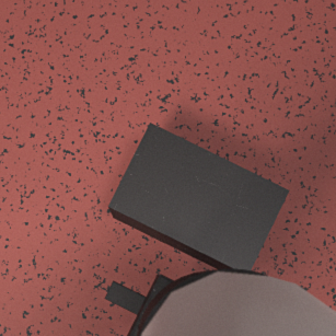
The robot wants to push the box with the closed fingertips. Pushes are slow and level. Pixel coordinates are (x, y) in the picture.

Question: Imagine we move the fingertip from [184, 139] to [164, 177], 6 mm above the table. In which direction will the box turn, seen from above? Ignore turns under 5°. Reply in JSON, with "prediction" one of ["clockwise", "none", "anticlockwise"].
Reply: {"prediction": "anticlockwise"}
